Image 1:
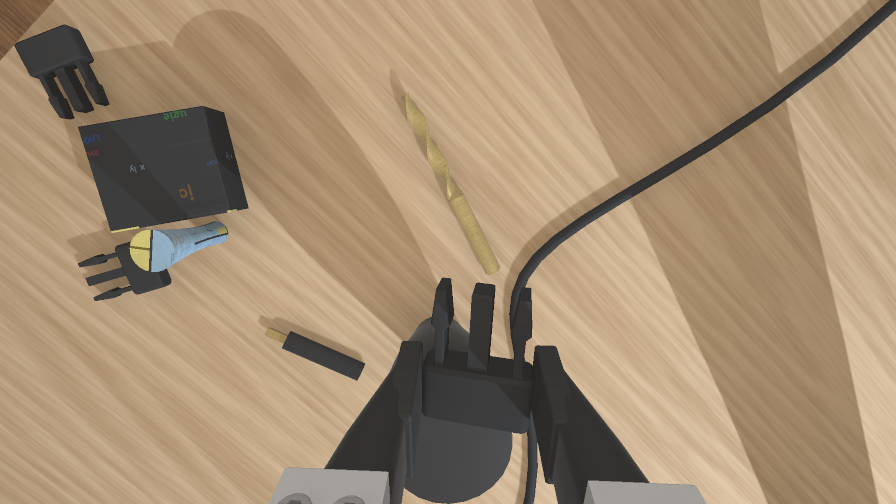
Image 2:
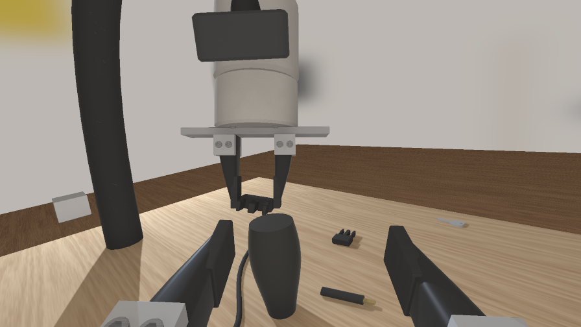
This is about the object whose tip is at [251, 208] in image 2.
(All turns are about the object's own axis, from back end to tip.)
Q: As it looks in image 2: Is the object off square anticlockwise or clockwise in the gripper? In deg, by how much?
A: Clockwise, 9.4°
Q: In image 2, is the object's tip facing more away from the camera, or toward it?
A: Toward
